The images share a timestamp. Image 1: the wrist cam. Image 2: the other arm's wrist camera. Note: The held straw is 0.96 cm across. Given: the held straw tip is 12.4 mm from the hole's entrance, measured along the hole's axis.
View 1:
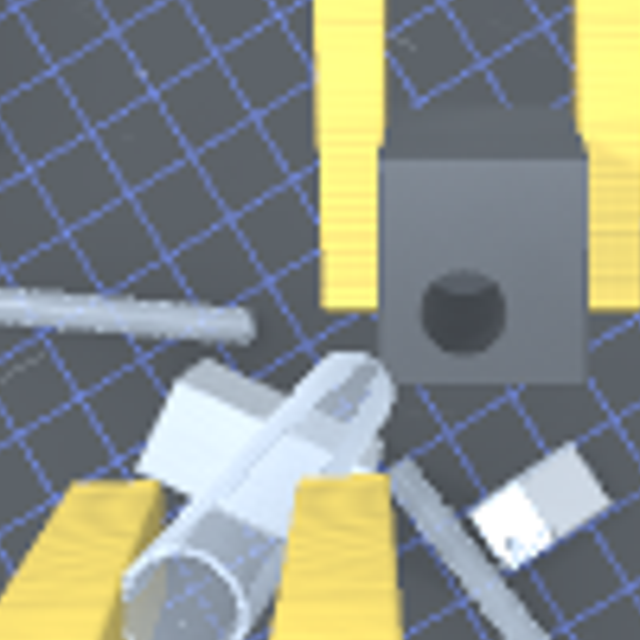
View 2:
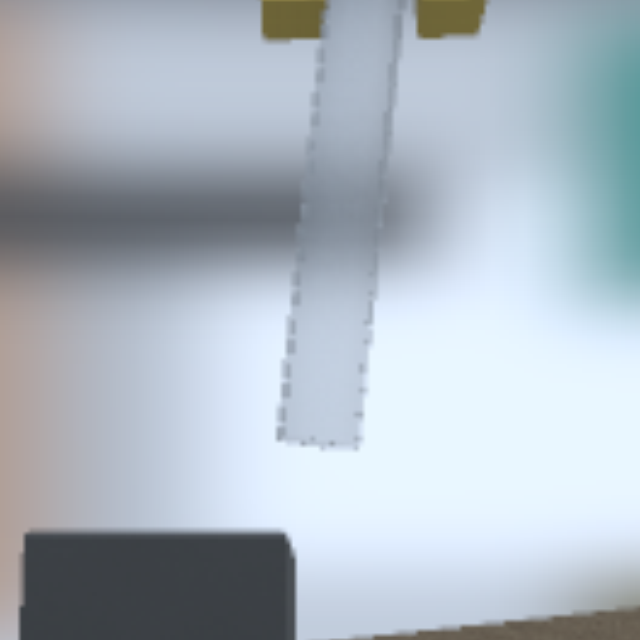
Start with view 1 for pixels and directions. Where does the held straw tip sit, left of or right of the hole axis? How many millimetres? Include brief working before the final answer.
Tip at [350, 393], hole at [463, 313]
Gap along the axis ≈ 12.4 mm
Pushed straight in, it lands at [357, 362]
Its miss has a component of 99.9 px left
Scale that way ≈ 8.43 px/mm
Offset = 99.9 / 8.43 = 11.9 mm
=> left, 11.9 mm
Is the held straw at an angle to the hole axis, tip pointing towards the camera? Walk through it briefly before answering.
Tip at [350, 393]
50 mm back along its center line: [250, 522]
If it were straight, that would be at [311, 569]
The difference has a component of 36.8 px towards the camera
At about 11.35 px/mm, that's 36.8 / 11.35 = 3.2 mm
Its back end leans asin(3.2 / 50) = 4° that way, so its tip points away from the camera
=> no
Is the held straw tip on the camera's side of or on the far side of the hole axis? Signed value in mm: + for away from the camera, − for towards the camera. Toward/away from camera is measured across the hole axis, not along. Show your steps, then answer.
View 1: tip at [350, 393], hole at [463, 313]
View 2: tip at [317, 443], hole at [200, 547]
Let g be the gap along the axis, d the offset away from view 1's camera, and s the offset to the right in view 1
s ≈ -11.9 mm
In view 1 it looks 9.0 mm out along the axis: 0.25 g + 0.96 d + 0.11 s = 9.0
In view 2 it looks 11.9 mm out along the axis: 1.0 g - 0.08 d - 0.02 s = 11.9
Solving: g = 12.3 mm, d = 7.5 mm
=> 7.5
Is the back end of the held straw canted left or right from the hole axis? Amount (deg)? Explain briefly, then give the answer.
Tip at [350, 393]
50 mm back along its center line: [250, 522]
If it were straight, that would be at [311, 569]
The difference has a component of 66.4 px left
At about 11.91 px/mm, that's 66.4 / 11.91 = 5.6 mm
Its back end leans asin(5.6 / 50) = 6° that way, so its tip points right
=> left, 6°
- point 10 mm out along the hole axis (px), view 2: [201, 456]
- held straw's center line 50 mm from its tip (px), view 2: [361, 28]
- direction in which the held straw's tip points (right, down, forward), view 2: [-0.10, 0.99, -0.11]
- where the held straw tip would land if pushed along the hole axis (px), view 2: [317, 551]
